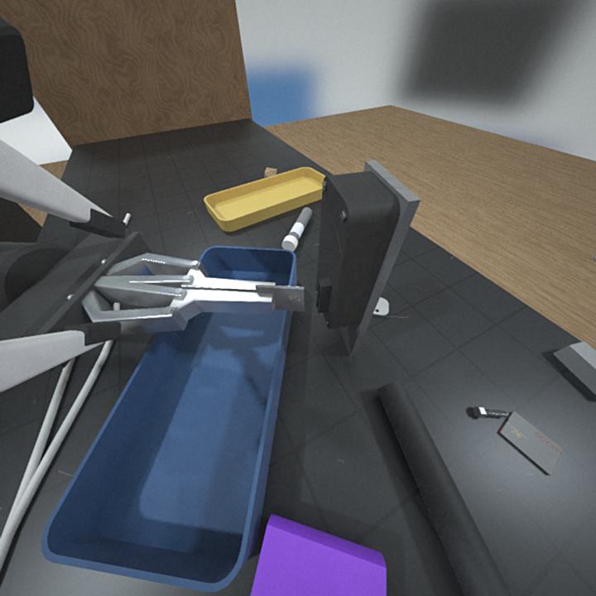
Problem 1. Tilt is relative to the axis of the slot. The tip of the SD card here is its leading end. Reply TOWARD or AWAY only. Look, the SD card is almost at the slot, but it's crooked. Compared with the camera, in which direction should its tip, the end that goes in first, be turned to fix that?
AWAY
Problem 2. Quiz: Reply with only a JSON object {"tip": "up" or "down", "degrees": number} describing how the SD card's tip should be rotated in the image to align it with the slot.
{"tip": "up", "degrees": 13}
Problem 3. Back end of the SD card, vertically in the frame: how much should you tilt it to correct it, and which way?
13°, down
